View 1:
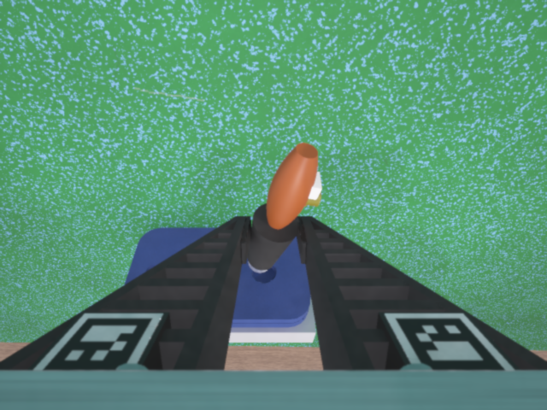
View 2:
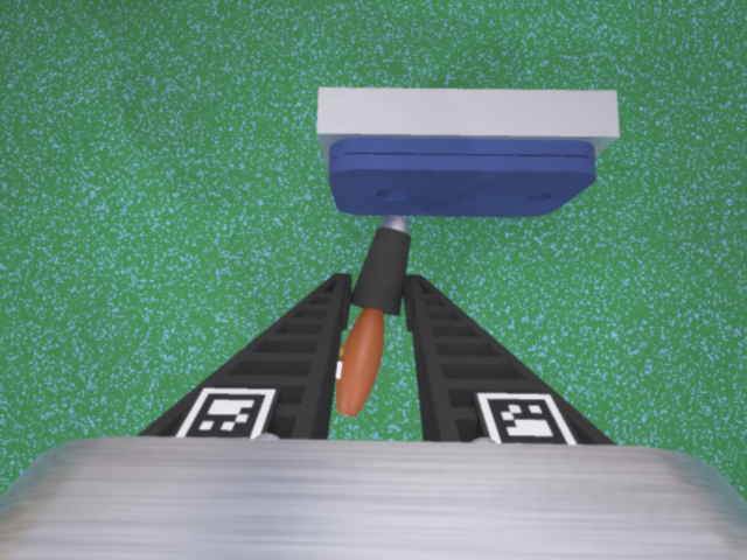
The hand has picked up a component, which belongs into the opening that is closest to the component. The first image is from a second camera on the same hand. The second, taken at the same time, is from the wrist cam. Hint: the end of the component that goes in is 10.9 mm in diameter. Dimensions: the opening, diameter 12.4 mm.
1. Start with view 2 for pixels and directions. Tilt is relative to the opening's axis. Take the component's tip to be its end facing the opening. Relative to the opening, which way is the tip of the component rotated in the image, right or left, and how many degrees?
Right, 14 degrees
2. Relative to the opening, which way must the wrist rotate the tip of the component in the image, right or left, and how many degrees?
Left, 14 degrees
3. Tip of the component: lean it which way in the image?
Left
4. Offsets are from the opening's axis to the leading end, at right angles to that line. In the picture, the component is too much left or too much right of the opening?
Too much right
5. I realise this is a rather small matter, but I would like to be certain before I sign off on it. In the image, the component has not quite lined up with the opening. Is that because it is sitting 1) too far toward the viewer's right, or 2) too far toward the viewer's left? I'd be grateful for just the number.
1
